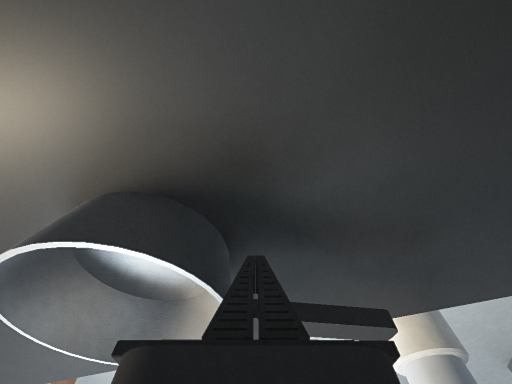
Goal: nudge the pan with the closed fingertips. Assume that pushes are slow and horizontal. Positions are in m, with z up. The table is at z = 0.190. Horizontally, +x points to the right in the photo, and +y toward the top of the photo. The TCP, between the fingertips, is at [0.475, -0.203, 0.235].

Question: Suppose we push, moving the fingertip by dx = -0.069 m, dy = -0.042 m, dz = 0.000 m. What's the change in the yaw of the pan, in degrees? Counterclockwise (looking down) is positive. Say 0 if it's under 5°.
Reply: 0
